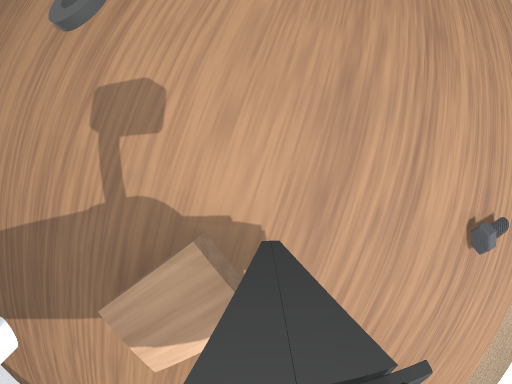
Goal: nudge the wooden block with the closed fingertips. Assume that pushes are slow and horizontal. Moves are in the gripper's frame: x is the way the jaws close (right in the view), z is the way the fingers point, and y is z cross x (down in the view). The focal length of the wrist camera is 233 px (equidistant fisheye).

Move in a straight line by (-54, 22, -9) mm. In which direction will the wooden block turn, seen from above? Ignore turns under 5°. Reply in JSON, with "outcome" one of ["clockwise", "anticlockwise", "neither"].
{"outcome": "anticlockwise"}
